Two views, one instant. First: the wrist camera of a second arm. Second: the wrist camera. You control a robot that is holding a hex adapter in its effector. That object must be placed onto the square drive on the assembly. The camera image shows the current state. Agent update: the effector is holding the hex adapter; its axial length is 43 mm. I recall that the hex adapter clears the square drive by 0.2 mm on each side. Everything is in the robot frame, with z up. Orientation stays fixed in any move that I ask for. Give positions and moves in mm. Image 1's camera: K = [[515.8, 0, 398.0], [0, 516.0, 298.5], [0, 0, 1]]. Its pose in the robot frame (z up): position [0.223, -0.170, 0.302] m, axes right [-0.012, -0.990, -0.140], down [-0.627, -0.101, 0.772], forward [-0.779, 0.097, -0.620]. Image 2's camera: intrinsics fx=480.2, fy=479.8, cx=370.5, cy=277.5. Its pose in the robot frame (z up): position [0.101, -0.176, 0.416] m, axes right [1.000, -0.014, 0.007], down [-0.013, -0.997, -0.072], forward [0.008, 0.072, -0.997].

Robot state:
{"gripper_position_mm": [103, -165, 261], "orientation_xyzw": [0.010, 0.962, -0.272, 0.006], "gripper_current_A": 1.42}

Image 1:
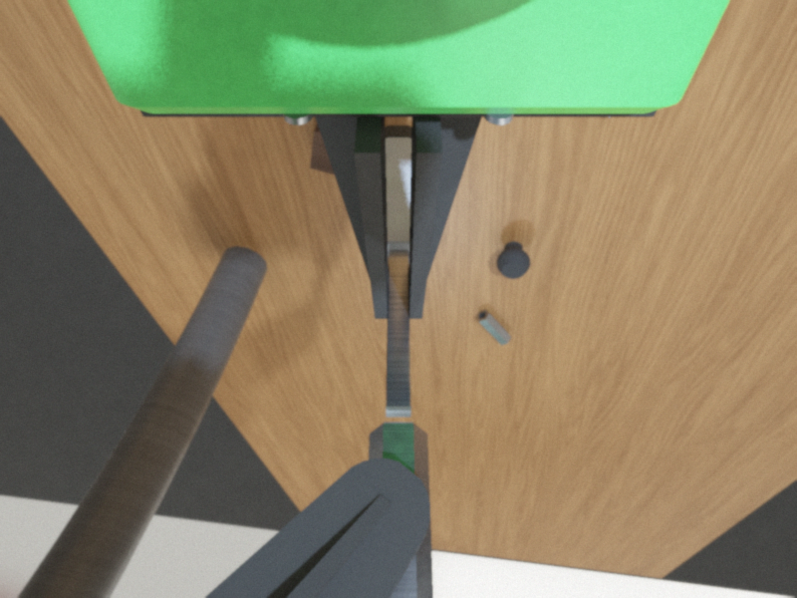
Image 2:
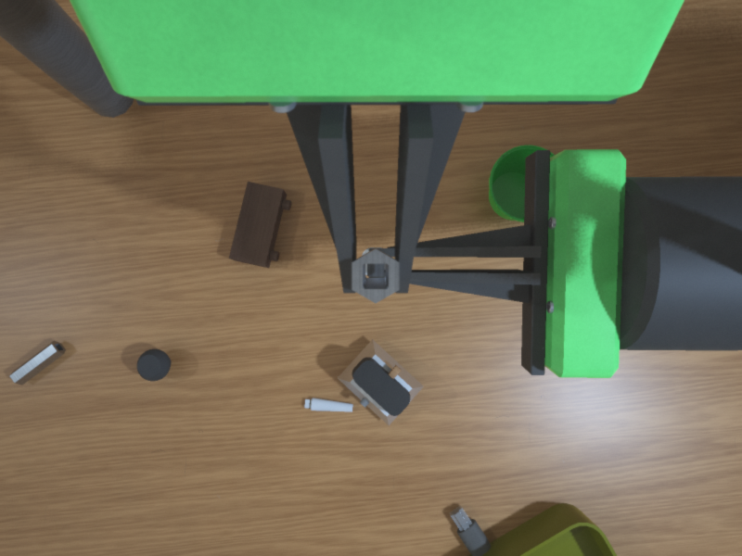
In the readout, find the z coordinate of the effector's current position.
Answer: 261

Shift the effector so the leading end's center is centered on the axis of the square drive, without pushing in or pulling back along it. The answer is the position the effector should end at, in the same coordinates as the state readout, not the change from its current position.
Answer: [103, -165, 261]

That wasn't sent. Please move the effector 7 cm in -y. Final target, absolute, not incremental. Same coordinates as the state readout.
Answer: [103, -235, 261]
